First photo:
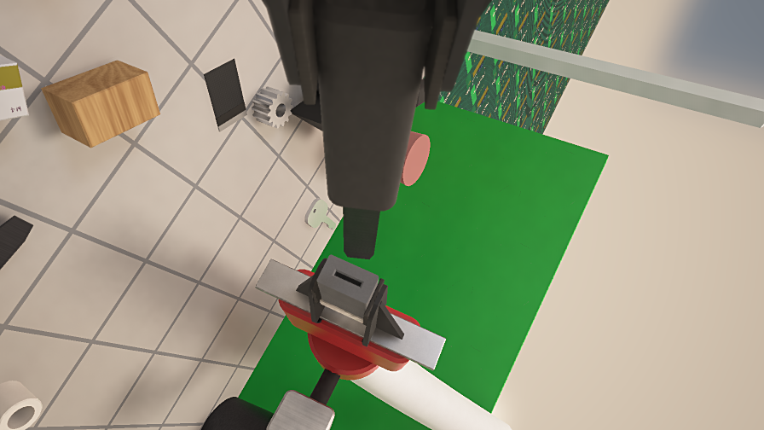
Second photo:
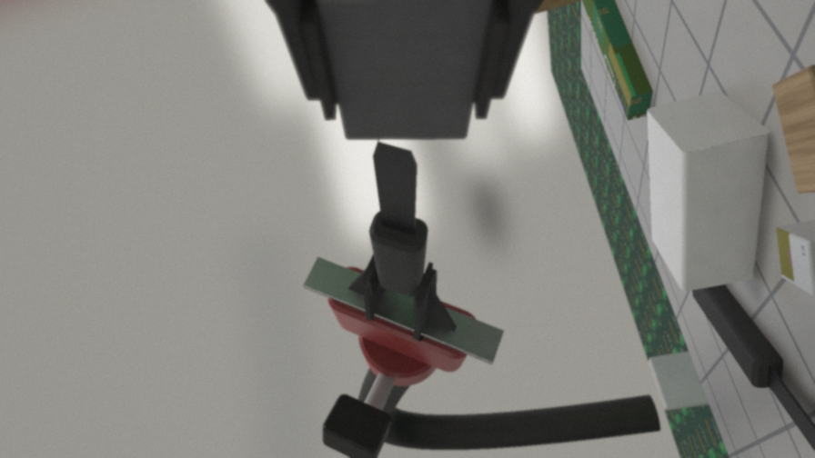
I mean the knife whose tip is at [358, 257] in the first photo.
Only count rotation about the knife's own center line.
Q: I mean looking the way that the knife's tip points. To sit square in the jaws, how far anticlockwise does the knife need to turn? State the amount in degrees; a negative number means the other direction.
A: 4
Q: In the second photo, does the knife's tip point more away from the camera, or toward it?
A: Toward
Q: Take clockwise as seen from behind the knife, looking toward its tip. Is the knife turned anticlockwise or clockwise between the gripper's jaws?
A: Clockwise
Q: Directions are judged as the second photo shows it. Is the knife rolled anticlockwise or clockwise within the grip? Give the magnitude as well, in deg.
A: 4° anticlockwise
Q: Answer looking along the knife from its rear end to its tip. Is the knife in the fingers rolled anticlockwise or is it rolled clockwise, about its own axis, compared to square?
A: Clockwise
